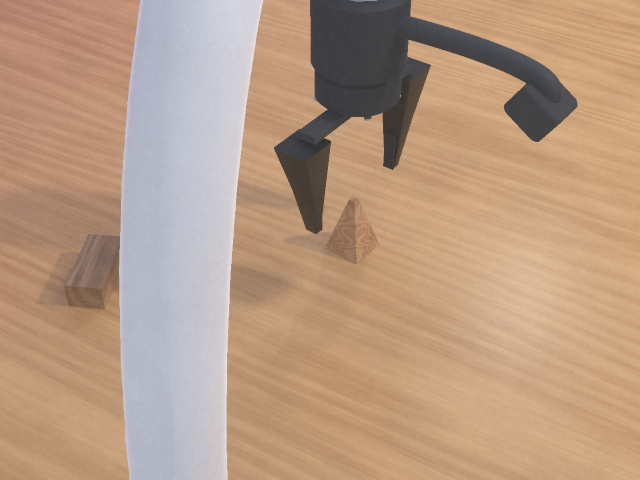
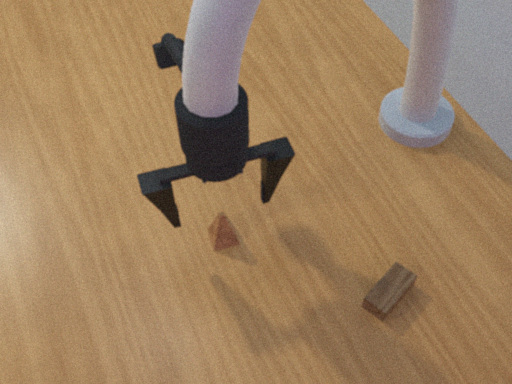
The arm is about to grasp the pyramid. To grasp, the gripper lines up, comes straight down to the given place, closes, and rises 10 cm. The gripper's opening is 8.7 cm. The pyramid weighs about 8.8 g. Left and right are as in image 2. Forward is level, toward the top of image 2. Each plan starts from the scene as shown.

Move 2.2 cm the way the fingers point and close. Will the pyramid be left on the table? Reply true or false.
false

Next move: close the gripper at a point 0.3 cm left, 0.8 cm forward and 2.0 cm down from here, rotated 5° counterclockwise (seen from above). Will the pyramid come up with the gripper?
Yes.

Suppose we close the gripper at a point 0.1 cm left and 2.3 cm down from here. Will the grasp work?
Yes.

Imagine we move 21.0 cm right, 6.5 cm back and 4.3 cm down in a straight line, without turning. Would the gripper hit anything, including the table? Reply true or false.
true

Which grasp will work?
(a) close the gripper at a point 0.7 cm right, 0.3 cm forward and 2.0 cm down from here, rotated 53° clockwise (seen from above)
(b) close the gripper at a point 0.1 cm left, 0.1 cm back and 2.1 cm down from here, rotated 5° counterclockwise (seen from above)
(b)

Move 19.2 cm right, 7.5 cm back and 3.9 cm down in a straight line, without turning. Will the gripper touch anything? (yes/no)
yes
